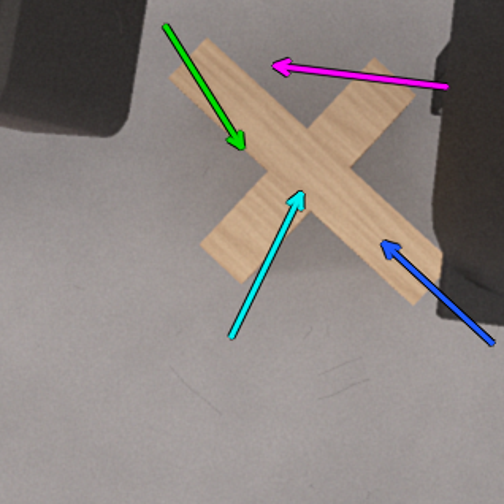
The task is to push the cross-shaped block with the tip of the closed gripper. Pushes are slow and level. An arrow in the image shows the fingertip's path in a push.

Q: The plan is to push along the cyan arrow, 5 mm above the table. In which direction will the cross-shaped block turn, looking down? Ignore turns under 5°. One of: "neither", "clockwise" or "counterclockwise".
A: clockwise
